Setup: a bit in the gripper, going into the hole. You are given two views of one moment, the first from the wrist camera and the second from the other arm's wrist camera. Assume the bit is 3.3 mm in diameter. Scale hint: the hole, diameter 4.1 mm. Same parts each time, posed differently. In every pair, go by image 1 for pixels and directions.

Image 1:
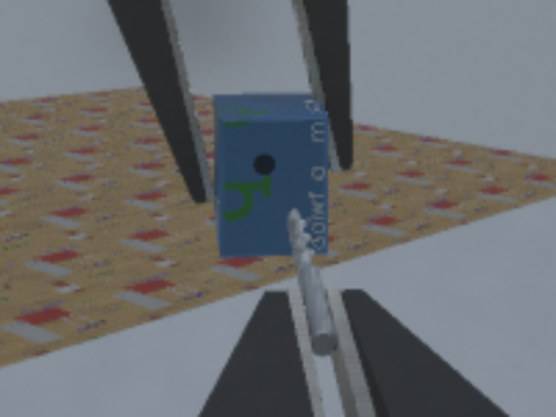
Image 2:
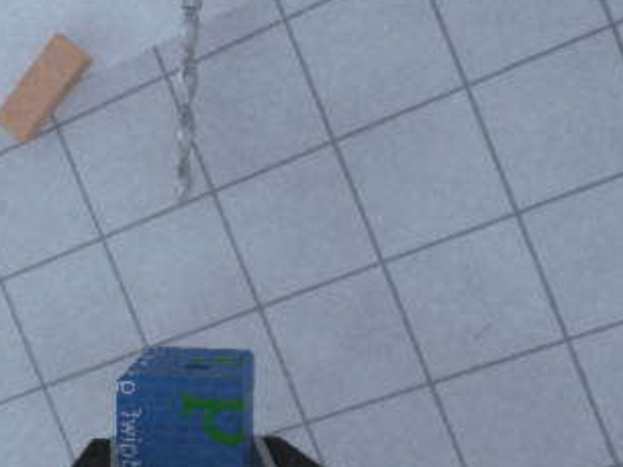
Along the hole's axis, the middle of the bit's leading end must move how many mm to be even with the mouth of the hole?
27.2 mm

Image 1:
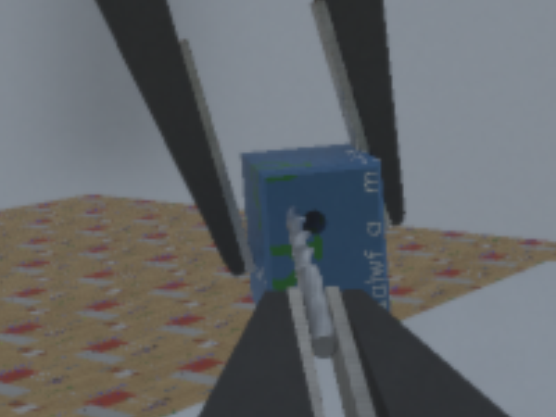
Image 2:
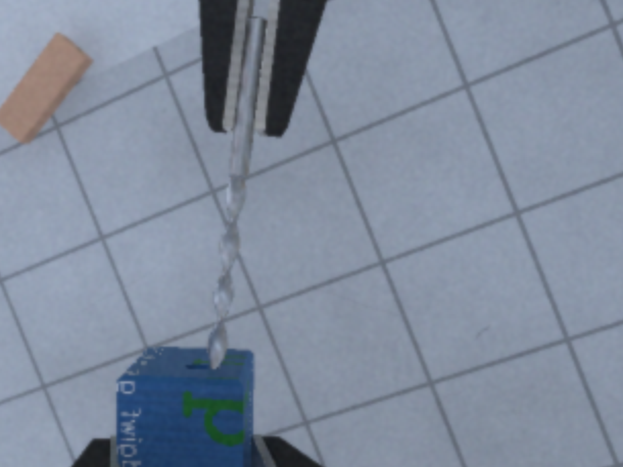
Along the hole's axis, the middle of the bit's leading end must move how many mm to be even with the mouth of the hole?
0.3 mm

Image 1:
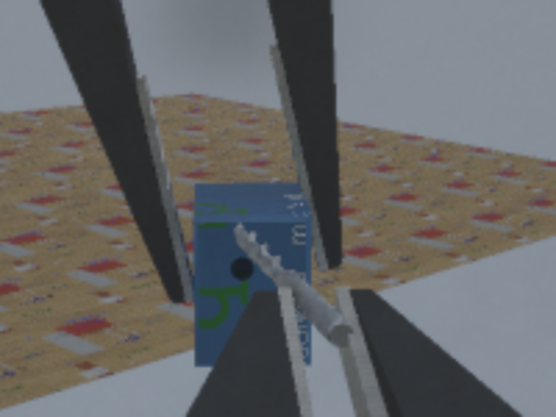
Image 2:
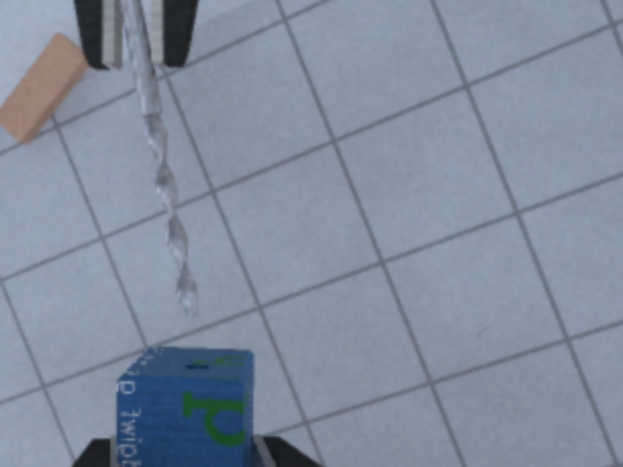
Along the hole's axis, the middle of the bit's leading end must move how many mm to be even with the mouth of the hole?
10.1 mm

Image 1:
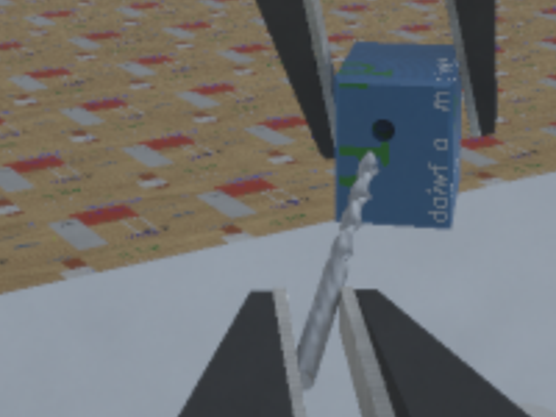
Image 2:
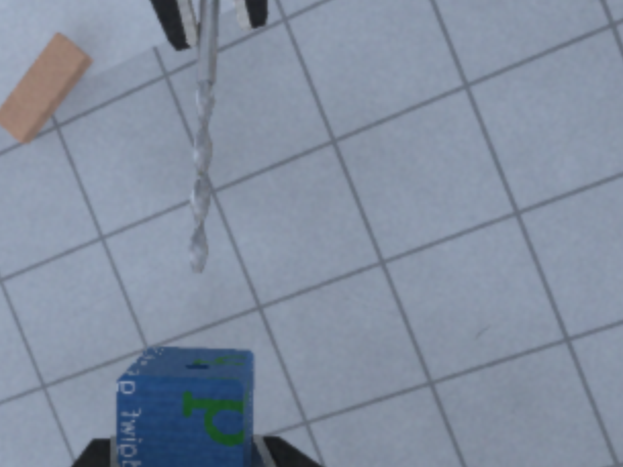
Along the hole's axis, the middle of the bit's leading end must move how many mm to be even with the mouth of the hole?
15.7 mm

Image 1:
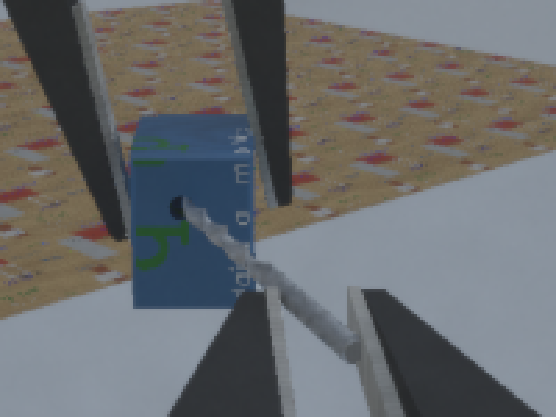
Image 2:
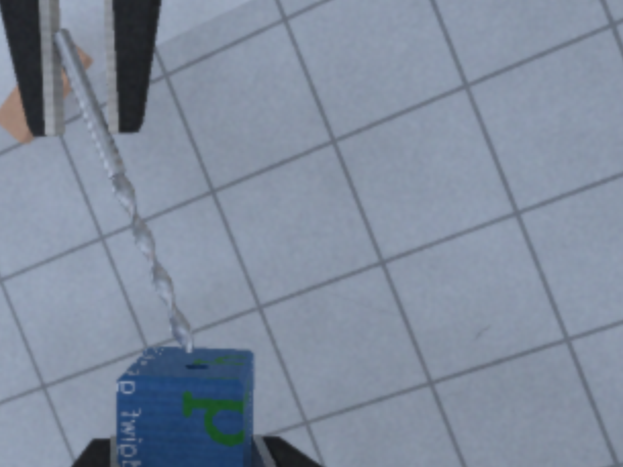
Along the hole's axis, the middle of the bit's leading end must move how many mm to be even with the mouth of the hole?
2.9 mm

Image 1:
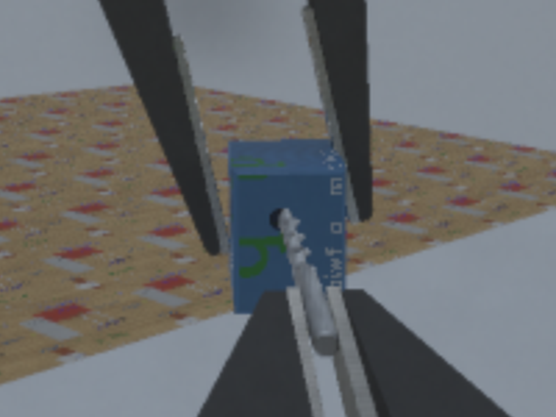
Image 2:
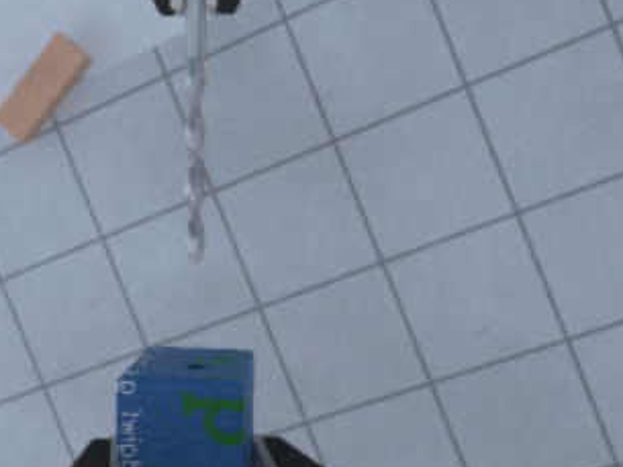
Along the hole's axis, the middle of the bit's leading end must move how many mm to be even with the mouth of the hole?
18.1 mm
